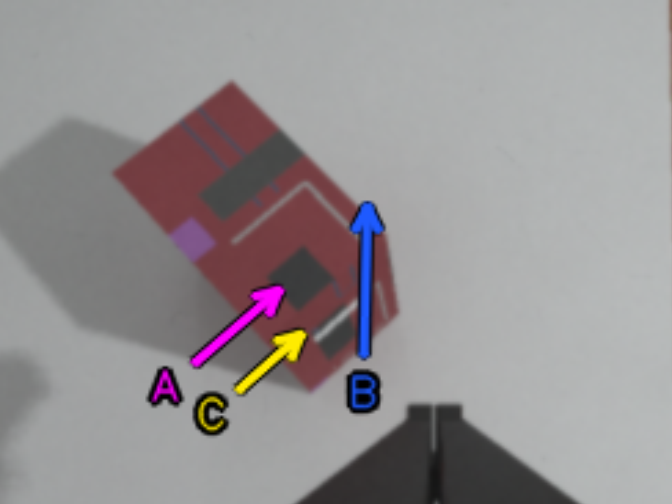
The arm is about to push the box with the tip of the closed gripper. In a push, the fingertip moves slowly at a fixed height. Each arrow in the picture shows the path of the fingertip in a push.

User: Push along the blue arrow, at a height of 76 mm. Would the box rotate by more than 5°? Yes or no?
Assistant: Yes
